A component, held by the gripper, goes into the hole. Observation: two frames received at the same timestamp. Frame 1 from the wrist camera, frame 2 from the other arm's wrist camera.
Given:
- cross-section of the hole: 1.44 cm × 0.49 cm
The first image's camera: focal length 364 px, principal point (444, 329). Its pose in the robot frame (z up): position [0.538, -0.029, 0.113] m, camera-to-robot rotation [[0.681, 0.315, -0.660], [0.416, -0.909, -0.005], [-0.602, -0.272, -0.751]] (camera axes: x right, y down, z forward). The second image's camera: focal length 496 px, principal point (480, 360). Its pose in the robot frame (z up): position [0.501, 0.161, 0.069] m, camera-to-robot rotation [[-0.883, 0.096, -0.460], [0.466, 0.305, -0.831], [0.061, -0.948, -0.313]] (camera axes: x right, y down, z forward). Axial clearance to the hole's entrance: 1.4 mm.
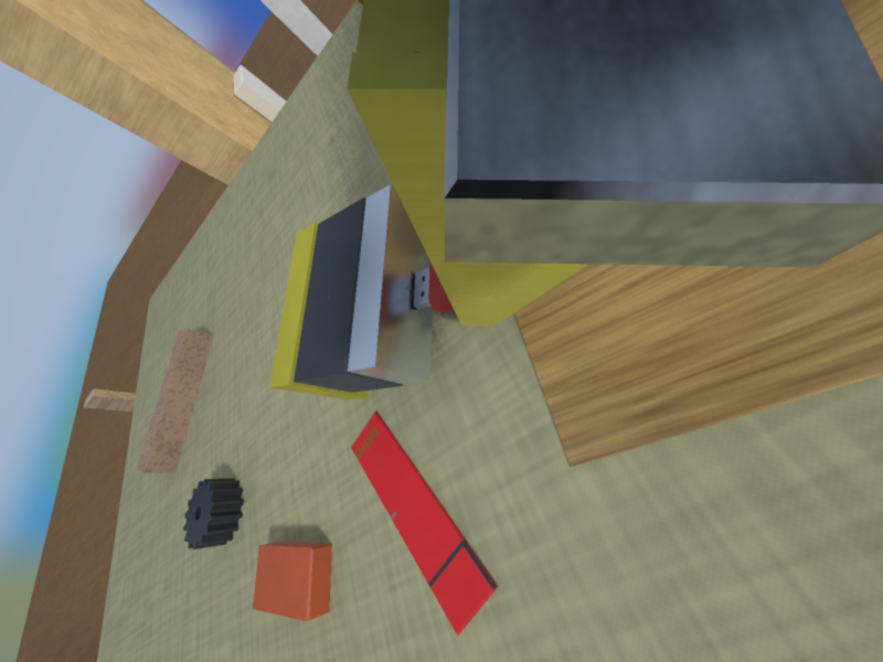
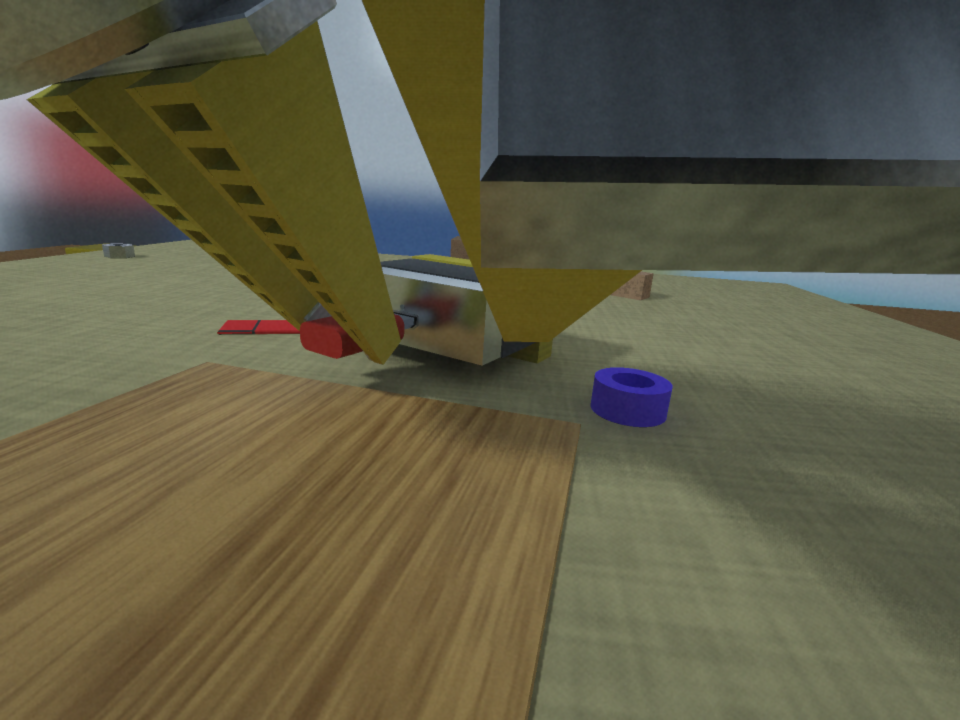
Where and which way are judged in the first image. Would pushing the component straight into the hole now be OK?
Yes. It's lined up and straight, so guide it straight in.
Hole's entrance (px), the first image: (415, 292)
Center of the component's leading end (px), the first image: (418, 291)
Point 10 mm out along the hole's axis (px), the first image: (436, 285)
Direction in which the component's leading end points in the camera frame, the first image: [-0.80, 0.18, 0.58]
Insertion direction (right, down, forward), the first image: [-0.80, 0.18, 0.57]
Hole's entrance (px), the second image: (402, 319)
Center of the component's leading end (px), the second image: (400, 320)
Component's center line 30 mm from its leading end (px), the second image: (342, 334)
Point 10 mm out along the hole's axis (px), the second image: (385, 324)
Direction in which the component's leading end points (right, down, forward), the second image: [0.53, -0.23, 0.81]
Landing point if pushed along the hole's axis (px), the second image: (402, 319)
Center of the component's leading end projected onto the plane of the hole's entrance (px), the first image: (415, 292)
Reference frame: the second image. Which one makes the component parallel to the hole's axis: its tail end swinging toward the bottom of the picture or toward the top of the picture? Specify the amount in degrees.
0°
